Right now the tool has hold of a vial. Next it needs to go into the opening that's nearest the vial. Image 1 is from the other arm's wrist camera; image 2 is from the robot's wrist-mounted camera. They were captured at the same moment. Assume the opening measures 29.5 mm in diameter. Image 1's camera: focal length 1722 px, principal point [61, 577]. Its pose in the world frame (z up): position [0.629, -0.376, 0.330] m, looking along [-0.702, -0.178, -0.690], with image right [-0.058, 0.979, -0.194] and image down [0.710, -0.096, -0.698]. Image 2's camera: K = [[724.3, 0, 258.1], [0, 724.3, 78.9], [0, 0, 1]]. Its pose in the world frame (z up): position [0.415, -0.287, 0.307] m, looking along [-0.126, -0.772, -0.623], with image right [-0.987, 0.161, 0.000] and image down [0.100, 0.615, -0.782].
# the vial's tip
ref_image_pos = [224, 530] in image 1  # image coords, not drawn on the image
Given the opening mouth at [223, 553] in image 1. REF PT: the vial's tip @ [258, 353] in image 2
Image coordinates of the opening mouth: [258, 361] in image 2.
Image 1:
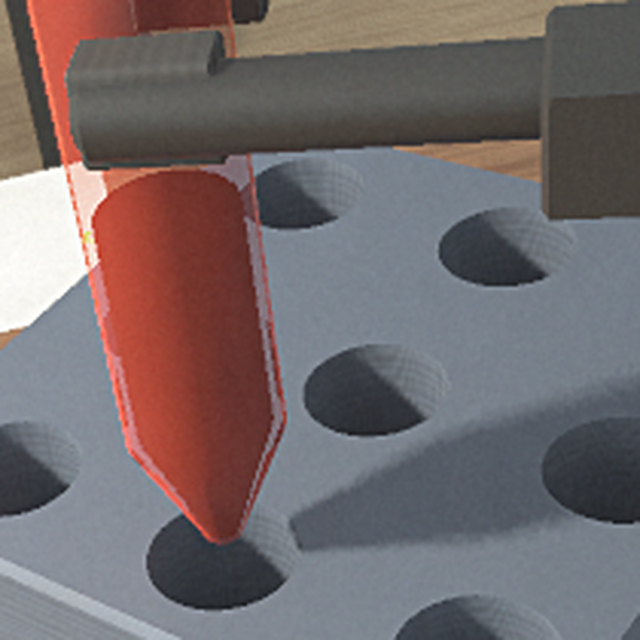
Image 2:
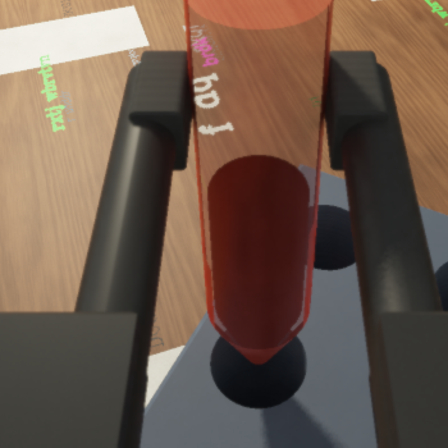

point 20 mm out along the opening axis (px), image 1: [208, 475]
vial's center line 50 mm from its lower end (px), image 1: [185, 315]
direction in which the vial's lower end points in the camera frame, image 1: [0.19, 0.70, 0.69]
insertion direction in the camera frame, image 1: [0.19, 0.70, 0.69]
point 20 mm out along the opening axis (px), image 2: [258, 323]
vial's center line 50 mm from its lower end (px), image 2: [258, 245]
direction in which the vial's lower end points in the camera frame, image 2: [0.00, 0.78, 0.62]
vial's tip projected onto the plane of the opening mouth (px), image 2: [258, 364]
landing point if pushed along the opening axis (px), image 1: [228, 554]

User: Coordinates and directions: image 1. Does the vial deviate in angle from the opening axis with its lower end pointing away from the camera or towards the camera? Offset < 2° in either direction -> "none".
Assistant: none
